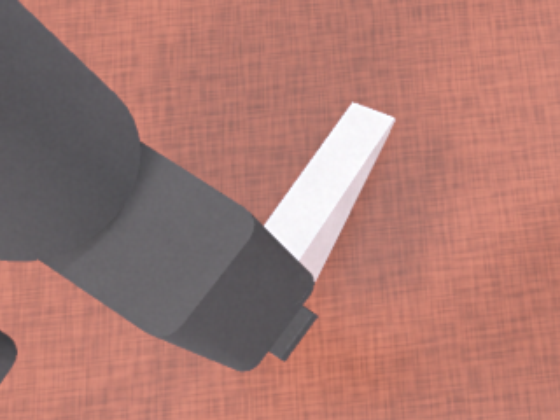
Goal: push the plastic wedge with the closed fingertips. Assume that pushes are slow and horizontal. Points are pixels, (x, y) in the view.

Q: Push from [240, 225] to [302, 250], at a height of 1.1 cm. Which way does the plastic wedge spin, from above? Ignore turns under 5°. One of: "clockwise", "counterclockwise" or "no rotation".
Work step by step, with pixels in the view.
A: In the view, it goes mostly right.
The center of mass is at [316, 209].
The push's line passes below the center of mass.
Pushing right, below the center of mass, turns it counterclockwise.
Answer: counterclockwise
